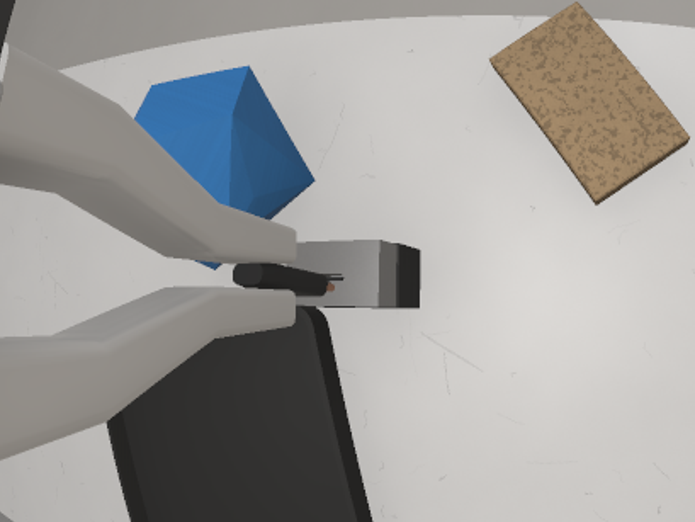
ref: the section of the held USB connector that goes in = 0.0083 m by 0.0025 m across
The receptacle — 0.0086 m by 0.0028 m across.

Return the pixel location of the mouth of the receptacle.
x=331, y=278

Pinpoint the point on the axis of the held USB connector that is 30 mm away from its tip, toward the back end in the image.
x=262, y=276

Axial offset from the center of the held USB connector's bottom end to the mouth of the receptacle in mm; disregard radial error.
3.3 mm

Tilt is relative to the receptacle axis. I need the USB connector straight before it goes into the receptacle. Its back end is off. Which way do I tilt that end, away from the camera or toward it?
Toward the camera.

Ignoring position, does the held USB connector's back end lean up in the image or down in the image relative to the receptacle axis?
up

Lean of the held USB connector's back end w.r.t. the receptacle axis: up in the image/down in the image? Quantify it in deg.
up, 3 degrees

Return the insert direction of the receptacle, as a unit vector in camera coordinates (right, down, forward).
[0.24, 0.01, 0.97]

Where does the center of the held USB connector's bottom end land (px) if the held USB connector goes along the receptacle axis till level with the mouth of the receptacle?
x=328, y=288

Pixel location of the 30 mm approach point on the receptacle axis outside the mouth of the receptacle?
x=277, y=272

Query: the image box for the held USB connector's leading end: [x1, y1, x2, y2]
[312, 283, 335, 292]

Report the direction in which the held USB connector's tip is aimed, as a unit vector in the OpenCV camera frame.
[0.29, 0.07, 0.95]

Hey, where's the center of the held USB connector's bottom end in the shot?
x=323, y=287
